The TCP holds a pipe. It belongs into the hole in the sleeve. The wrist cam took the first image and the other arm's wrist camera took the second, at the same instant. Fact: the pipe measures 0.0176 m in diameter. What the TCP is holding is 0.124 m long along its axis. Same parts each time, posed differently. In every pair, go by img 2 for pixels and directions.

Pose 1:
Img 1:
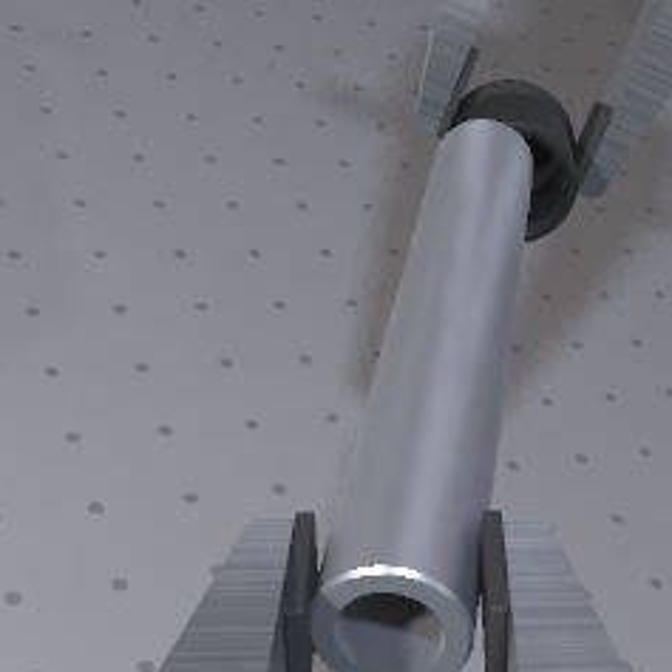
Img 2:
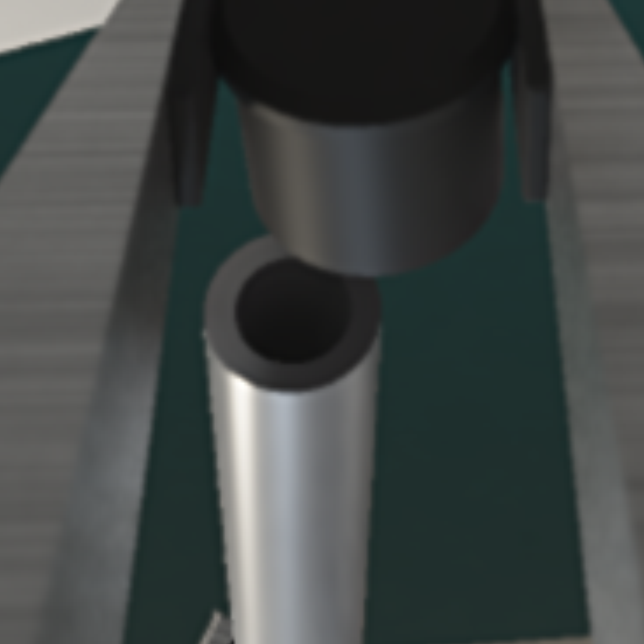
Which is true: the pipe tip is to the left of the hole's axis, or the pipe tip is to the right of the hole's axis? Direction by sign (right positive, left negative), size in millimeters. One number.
-9.8
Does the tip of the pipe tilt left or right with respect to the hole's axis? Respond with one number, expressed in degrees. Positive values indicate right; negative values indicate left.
+4.0
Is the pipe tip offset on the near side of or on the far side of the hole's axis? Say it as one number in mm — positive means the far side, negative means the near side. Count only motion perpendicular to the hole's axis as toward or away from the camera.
-4.4

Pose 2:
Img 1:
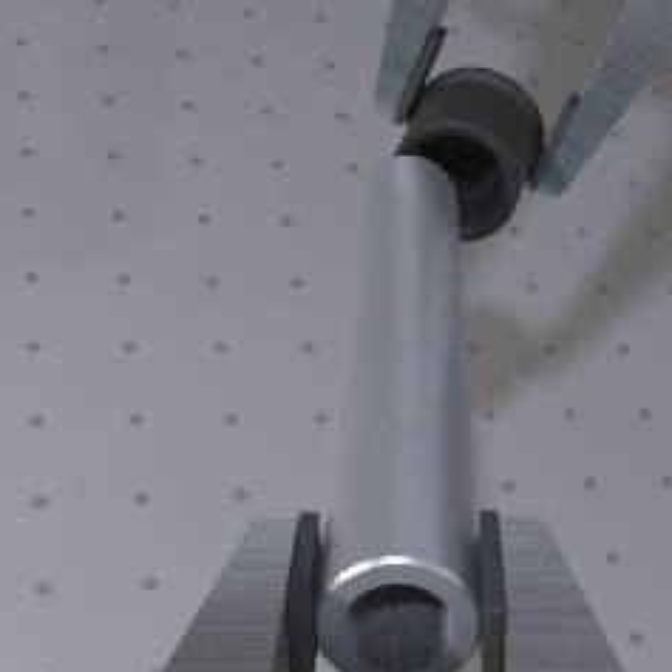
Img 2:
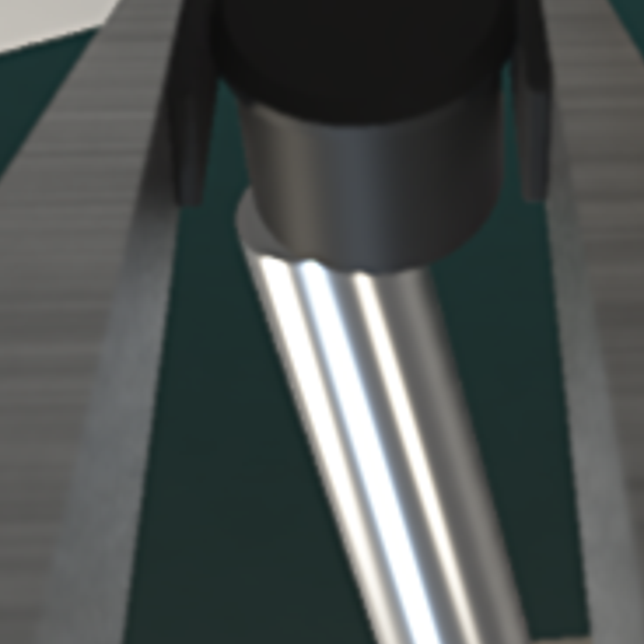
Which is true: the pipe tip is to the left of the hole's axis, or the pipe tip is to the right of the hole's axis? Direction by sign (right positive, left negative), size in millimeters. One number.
-5.8
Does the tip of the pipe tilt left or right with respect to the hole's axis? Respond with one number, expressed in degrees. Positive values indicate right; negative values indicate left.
-7.9
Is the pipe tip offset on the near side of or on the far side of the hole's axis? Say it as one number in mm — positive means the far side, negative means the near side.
+3.5

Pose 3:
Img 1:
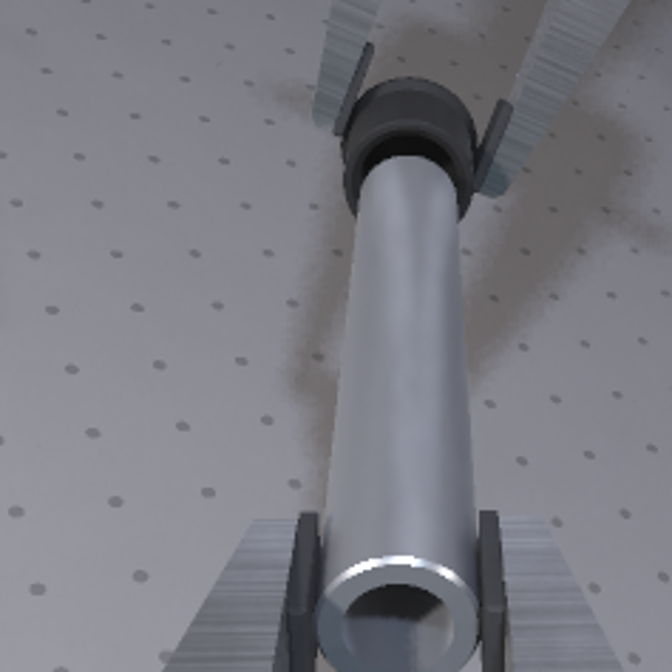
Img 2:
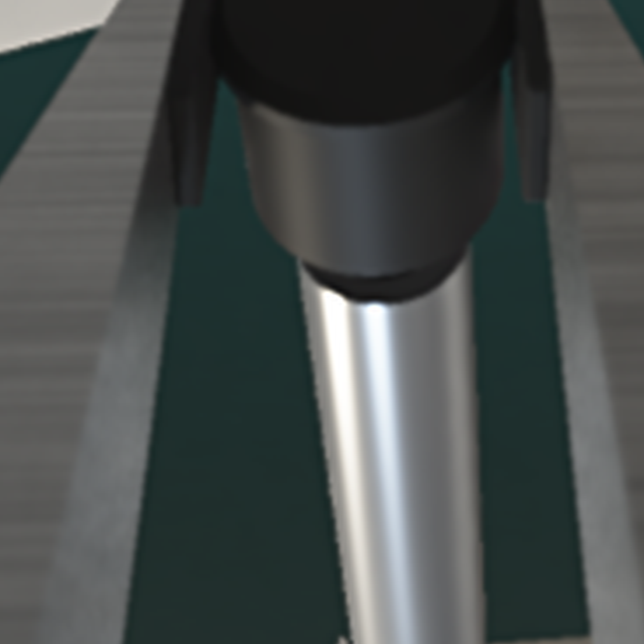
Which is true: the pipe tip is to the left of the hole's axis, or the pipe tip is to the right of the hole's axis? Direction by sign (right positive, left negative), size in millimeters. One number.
0.0
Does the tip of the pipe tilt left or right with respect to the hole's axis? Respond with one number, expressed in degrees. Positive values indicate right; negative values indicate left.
0.0
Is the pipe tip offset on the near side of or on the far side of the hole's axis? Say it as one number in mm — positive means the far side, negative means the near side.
0.0

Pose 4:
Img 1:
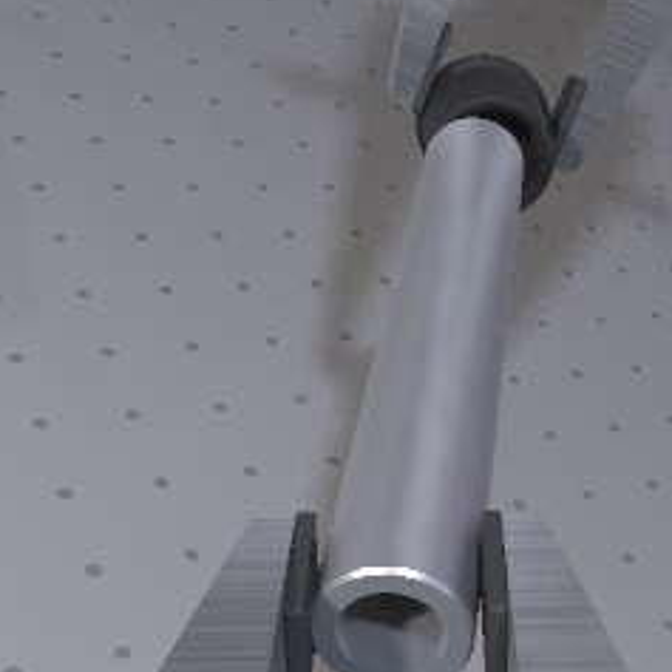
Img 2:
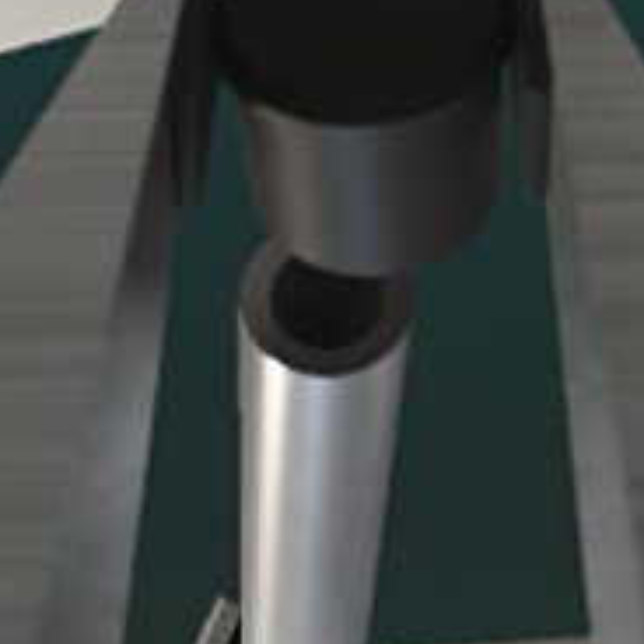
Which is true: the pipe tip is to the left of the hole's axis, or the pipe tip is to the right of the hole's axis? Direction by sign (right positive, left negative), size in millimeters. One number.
-6.3
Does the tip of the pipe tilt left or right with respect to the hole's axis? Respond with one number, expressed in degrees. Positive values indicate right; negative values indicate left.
+5.7
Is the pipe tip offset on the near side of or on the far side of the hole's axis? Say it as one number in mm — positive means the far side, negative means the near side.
-2.1

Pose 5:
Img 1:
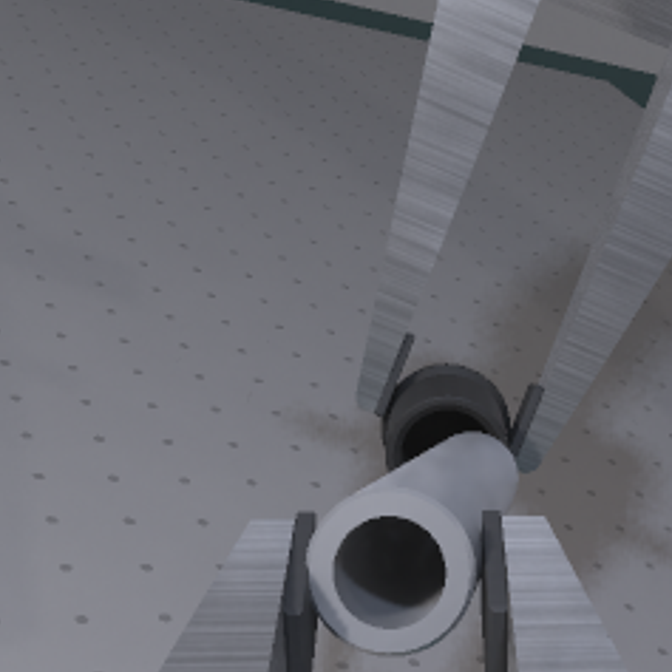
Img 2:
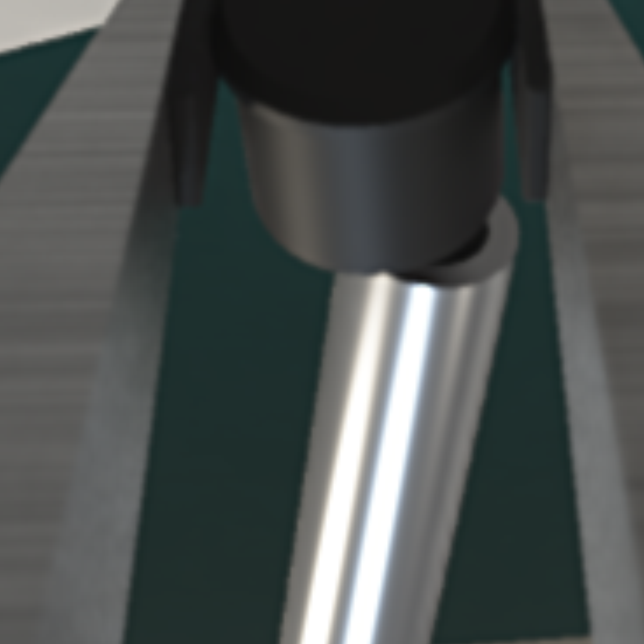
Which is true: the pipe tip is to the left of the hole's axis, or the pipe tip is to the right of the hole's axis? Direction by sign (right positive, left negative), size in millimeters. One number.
+4.9
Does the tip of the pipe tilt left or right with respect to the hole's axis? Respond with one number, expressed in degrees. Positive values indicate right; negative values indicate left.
+10.6
